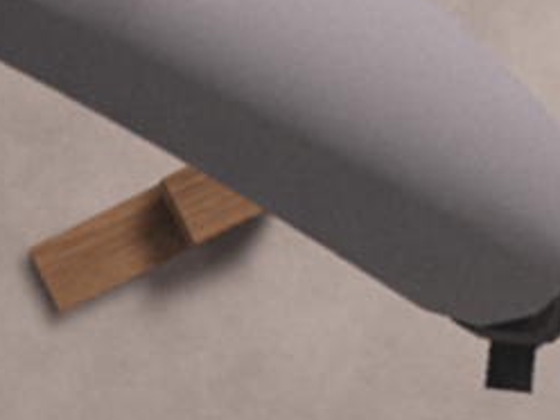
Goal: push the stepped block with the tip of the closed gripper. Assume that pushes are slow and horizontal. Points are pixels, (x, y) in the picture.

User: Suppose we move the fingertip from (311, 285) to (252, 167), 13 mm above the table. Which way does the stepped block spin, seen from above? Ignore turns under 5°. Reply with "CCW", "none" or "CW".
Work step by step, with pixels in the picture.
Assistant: In the picture, it goes mostly up.
The center of mass is at (193, 206).
The push's line passes right of the center of mass.
Pushing up, right of the center of mass, turns it counterclockwise.
Answer: CCW
